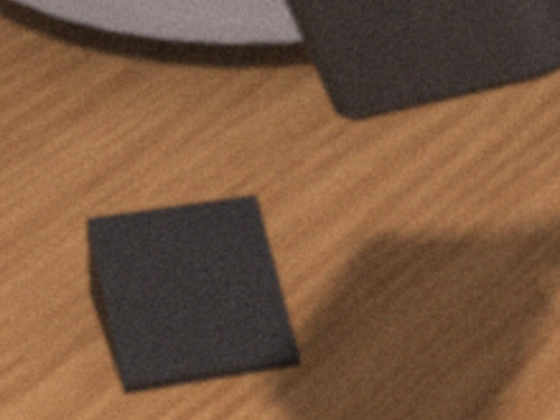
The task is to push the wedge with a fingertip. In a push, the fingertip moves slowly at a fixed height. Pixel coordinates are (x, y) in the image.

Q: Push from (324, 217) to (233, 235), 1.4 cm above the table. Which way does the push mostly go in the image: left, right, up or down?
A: left

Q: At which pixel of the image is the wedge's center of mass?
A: (186, 290)

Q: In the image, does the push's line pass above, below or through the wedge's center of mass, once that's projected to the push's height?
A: Above it

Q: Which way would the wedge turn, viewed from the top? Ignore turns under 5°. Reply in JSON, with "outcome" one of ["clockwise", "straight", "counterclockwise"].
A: {"outcome": "counterclockwise"}
